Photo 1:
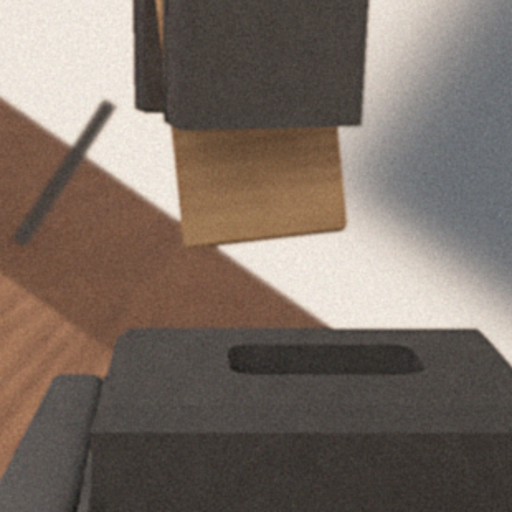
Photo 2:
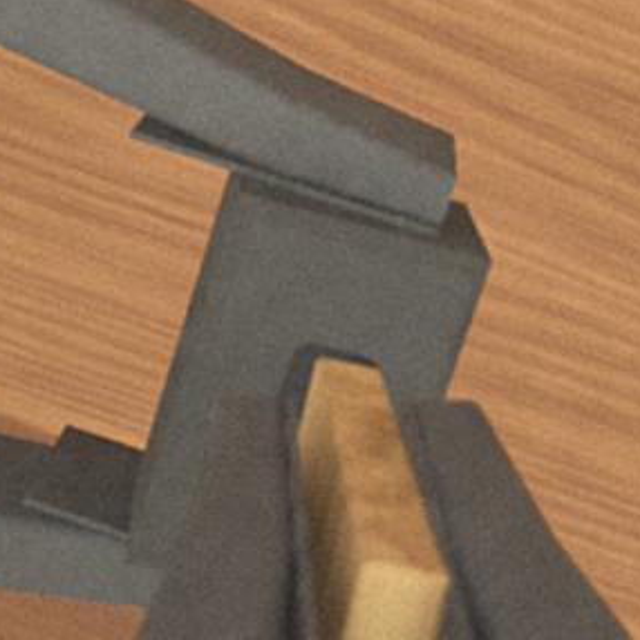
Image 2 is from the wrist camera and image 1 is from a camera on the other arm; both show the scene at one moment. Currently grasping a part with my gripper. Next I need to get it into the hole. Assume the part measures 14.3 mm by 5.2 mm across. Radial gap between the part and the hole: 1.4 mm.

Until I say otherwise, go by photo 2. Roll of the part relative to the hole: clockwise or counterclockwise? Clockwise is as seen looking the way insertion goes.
Counterclockwise
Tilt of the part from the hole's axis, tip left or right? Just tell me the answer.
Left
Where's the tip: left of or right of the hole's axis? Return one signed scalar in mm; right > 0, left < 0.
+1.2
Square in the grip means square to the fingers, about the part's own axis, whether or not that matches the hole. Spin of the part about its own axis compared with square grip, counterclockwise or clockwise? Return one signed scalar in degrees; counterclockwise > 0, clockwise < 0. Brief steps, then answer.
Across its tip, its midline runs from (302, 440) to (352, 451)
Square in the fingers, that would run from (302, 445) to (353, 446)
So it's rolled about 12° clockwise
So: -12
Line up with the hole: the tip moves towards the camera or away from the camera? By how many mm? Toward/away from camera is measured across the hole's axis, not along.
5.5 mm away
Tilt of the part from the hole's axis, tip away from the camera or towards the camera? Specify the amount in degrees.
6 deg away
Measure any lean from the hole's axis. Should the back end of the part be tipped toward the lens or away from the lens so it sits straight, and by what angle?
Away from the lens, 6°
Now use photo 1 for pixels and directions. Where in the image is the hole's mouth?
(323, 358)
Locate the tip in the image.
(263, 235)
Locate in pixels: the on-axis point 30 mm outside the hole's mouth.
(326, 24)
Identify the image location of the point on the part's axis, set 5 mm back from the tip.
(258, 179)
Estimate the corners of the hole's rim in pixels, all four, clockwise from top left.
(227, 344), (409, 344), (428, 374), (229, 374)
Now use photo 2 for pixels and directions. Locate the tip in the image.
(327, 445)
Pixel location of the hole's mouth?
(312, 435)
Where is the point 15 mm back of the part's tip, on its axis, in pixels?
(346, 537)
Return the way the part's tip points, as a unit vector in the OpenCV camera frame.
[-0.04, -0.11, 0.99]
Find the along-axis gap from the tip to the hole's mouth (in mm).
11.5
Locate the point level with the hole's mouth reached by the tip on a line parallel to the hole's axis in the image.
(318, 377)
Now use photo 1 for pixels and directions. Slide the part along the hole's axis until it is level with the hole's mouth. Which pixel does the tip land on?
(263, 363)
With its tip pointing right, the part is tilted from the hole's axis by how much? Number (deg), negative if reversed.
+6
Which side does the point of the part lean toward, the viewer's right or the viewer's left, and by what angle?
The viewer's right, 6°
